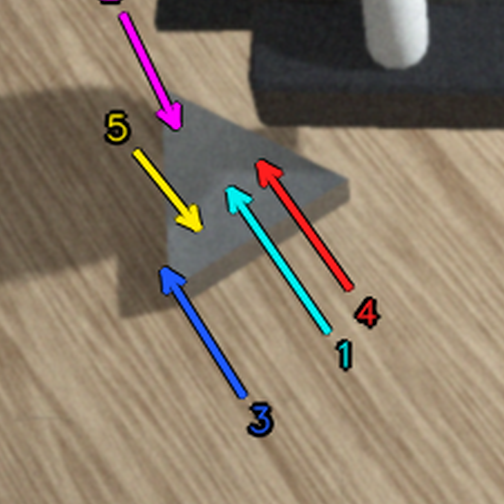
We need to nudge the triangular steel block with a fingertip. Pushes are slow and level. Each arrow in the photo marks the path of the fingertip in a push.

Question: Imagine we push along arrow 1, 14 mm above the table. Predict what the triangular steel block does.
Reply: It slides along with almost no turn.
